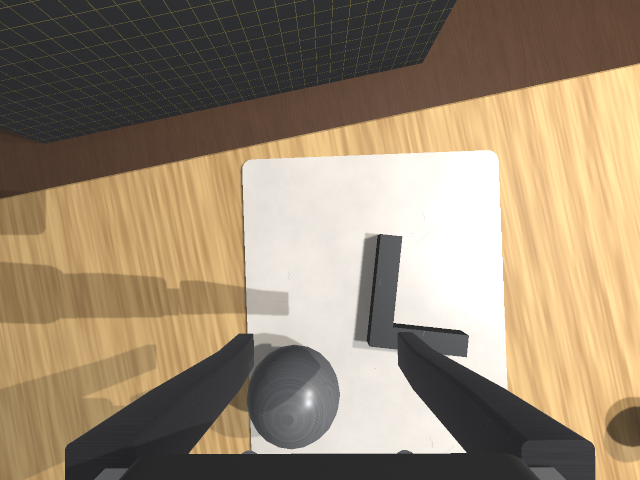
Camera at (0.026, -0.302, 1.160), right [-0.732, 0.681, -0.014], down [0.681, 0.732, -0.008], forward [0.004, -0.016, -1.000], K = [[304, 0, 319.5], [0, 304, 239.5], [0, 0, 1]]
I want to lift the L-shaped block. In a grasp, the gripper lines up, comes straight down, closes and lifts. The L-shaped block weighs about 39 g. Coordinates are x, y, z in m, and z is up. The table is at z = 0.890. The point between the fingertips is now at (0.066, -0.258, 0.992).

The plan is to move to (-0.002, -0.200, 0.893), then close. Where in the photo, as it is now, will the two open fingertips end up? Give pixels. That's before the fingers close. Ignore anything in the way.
(382, 306) and (473, 305)

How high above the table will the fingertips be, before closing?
0.003 m

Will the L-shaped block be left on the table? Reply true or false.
true

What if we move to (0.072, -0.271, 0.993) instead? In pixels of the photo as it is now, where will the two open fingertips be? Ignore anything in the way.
(230, 341) and (374, 340)

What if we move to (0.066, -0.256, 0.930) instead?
(275, 323) and (379, 322)

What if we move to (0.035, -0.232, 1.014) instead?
(329, 362) and (495, 361)

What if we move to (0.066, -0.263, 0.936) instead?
(267, 319) and (375, 318)
